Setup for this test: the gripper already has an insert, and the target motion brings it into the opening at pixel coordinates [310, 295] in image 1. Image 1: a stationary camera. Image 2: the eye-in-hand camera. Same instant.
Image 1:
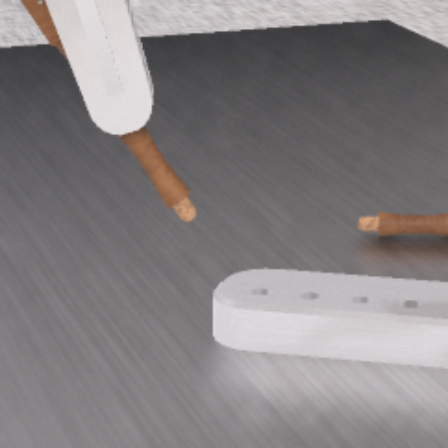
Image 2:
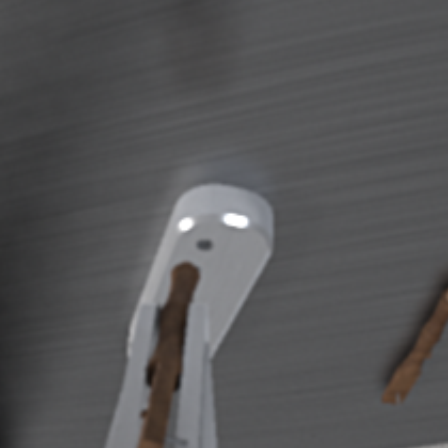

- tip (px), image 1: [190, 218]
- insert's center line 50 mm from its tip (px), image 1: [48, 7]
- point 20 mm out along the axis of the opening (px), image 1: [310, 200]
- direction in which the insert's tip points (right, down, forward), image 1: [0.52, 0.82, 0.23]
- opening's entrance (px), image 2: [193, 270]
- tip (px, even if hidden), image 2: [187, 267]
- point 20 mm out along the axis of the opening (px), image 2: [188, 343]
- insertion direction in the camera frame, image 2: [0.01, -0.80, 0.60]
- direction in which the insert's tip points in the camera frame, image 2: [0.00, -0.36, 0.93]
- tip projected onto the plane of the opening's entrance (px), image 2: [191, 205]
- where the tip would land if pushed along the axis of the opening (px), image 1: [192, 297]
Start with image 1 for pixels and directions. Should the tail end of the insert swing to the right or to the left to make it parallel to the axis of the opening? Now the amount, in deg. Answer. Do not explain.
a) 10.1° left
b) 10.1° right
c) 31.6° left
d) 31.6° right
d
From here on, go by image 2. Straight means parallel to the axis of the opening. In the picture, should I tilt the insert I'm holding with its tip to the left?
Yes
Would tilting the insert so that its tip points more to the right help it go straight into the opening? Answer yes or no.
no
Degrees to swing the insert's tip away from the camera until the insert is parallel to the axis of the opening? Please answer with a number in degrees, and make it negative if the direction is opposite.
-31.5
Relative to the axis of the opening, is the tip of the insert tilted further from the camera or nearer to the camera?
further
